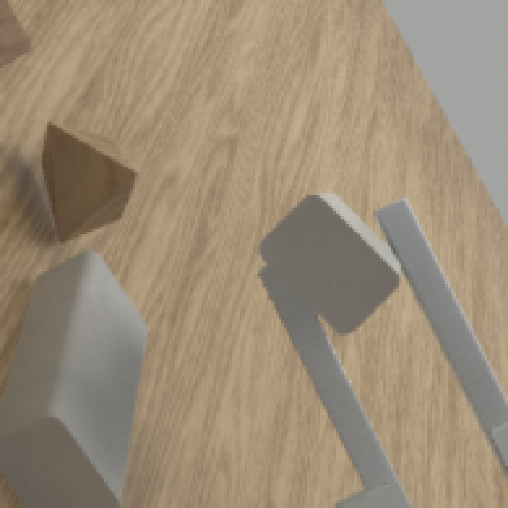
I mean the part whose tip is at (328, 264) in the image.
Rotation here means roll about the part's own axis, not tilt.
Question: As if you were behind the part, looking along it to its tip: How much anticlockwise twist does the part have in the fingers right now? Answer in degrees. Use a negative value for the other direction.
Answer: -18.9
